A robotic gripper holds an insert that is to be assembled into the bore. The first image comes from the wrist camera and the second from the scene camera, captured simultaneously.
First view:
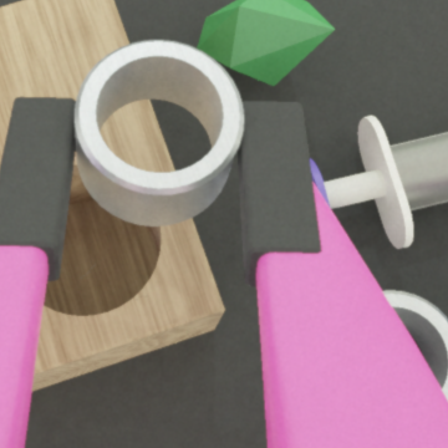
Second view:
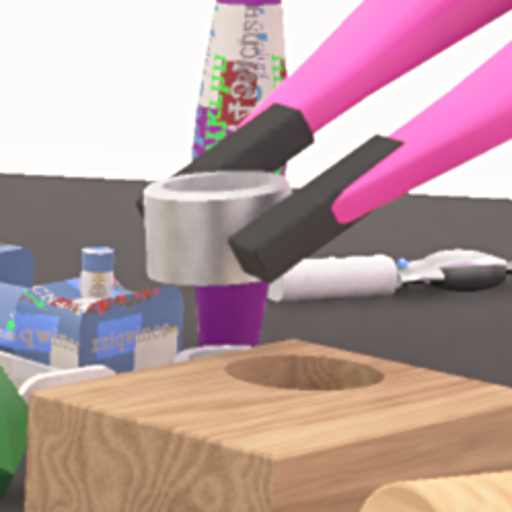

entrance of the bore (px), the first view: (83, 238)
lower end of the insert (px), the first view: (153, 152)
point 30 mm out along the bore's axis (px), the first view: (73, 196)
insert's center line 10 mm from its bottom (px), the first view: (157, 129)
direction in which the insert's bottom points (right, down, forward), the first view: [-0.04, 0.35, 0.93]
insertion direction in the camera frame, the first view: [0.00, 0.28, 0.96]
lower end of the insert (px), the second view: (220, 270)
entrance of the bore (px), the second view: (304, 372)
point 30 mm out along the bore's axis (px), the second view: (314, 209)
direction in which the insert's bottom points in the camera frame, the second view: [0.10, 0.96, 0.25]
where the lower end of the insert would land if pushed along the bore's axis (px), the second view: (215, 361)
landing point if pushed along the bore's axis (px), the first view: (152, 180)

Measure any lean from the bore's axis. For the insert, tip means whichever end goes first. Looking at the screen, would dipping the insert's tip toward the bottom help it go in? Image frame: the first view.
No

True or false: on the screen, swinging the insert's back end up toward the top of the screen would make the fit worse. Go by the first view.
True

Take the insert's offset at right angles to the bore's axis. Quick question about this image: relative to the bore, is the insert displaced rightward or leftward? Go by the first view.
It's displaced rightward.

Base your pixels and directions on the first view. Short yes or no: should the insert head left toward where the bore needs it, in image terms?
Yes

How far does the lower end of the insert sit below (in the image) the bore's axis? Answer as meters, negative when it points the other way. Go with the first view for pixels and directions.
-0.0111

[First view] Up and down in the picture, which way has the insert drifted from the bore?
Up

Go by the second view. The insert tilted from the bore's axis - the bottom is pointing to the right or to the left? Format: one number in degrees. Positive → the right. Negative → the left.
5
